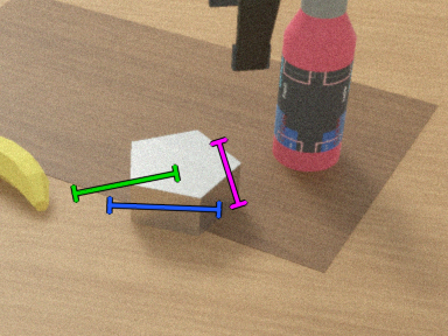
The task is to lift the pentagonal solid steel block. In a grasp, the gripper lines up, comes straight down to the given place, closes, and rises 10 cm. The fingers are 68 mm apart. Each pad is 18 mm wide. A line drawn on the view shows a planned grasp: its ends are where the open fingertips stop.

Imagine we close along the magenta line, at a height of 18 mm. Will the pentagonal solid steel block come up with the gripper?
No
